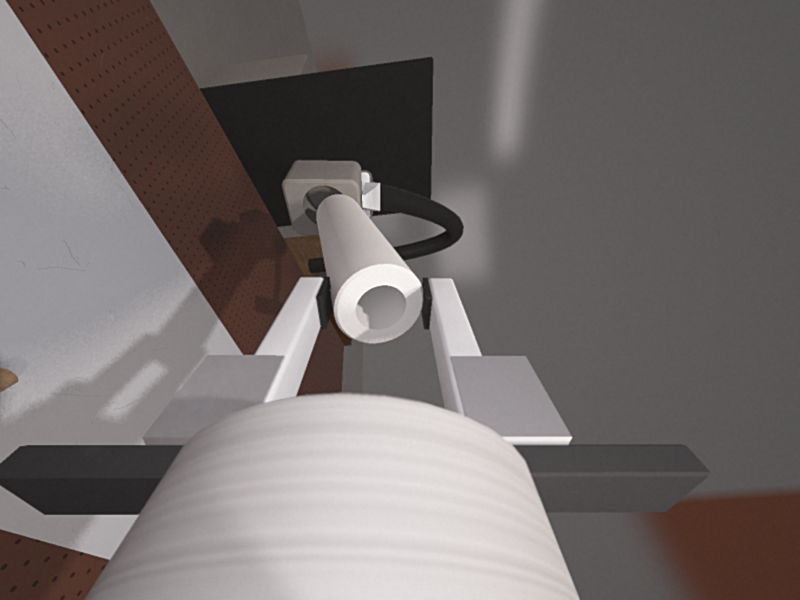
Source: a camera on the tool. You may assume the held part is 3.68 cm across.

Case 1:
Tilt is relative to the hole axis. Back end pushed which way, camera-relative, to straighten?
Away from the camera.

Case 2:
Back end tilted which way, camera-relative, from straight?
Toward the camera.

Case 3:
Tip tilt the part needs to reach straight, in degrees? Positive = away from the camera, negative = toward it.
-18.0°

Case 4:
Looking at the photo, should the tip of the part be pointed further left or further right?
It should be pointed further right.

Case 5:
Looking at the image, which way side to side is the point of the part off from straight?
Left

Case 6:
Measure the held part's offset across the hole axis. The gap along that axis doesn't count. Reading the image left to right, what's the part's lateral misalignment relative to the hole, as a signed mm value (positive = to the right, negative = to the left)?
+12 mm
